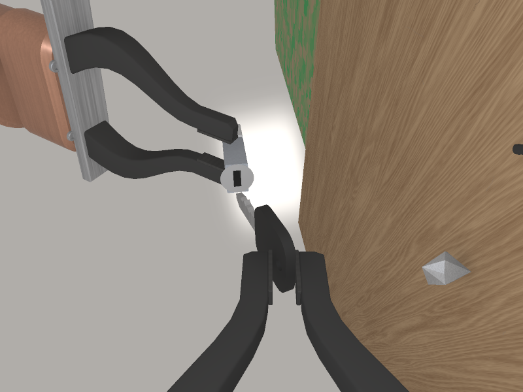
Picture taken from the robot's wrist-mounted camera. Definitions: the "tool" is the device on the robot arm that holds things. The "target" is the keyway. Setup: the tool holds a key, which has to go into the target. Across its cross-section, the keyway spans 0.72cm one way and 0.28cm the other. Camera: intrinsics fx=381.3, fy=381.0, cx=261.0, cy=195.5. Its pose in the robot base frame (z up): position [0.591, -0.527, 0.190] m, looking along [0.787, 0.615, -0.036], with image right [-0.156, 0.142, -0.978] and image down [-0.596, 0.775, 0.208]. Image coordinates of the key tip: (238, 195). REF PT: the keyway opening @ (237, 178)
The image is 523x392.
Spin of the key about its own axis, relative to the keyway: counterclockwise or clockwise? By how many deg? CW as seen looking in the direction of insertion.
0°
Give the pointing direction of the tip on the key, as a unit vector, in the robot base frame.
[0.97, -0.02, 0.25]
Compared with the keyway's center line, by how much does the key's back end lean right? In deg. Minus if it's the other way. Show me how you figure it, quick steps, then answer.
Tip at (238, 195)
30 mm back along its center line: (273, 247)
If it were straight, that would be at (247, 253)
The difference has a component of 27.1 px right
At about 3.25 px/mm, that's 27.1 / 3.25 = 8.3 mm
Its back end leans asin(8.3 / 30) = 16° that way, so its tip points left
Answer: 16
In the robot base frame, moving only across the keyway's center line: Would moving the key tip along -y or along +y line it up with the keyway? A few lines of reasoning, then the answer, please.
Move right ≈ 0.2 mm, along [-0.03, 0.07, -1.00]
Move to the far side ≈ -4.0 mm, along [0.00, 1.00, 0.07]
y: 0.2 × 0.07 + -4.0 × 1.0 = -4.0 mm
Answer: -y
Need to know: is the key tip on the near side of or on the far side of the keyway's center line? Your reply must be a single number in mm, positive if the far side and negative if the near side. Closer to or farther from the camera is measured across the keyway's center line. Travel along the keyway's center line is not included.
4.0
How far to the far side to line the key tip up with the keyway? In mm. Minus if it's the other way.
-4.0
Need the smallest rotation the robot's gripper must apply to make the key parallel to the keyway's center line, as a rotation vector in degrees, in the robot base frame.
[0, 16, 1]
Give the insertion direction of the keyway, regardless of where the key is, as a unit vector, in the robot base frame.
[1.00, 0.00, -0.03]
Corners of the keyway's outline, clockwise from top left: (232, 170), (240, 170), (241, 186), (233, 186)
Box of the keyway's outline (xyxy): [232, 170, 241, 186]
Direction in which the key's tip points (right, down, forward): [-0.40, -0.54, 0.74]
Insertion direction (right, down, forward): [-0.13, -0.60, 0.79]
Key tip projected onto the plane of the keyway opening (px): (237, 187)
